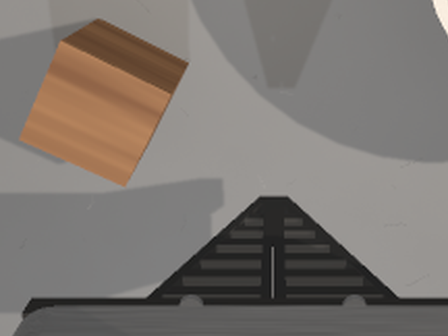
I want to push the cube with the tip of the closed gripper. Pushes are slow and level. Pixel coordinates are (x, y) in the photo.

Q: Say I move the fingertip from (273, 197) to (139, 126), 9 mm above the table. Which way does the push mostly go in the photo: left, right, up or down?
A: left

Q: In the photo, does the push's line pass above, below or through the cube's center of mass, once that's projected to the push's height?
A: Below it

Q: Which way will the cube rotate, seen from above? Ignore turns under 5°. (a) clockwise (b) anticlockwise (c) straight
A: a
